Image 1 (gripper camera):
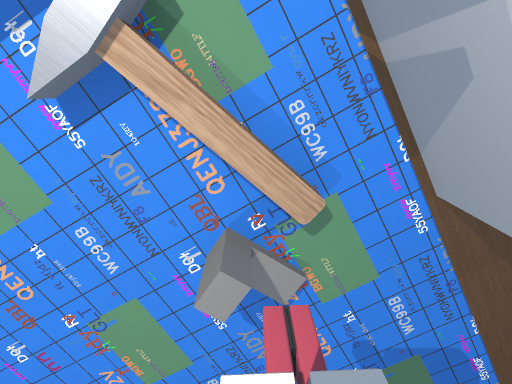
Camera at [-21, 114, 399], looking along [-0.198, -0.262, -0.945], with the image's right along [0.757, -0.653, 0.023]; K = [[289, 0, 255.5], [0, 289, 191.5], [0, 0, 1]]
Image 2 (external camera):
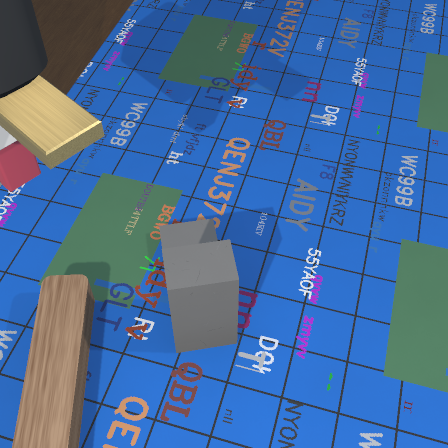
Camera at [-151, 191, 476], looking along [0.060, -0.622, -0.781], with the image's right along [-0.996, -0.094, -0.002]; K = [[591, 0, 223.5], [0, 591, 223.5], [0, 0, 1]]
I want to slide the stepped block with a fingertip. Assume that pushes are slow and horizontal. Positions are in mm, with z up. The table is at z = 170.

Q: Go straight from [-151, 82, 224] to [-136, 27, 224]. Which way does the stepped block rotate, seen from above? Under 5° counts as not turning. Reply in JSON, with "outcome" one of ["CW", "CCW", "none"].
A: {"outcome": "CCW"}
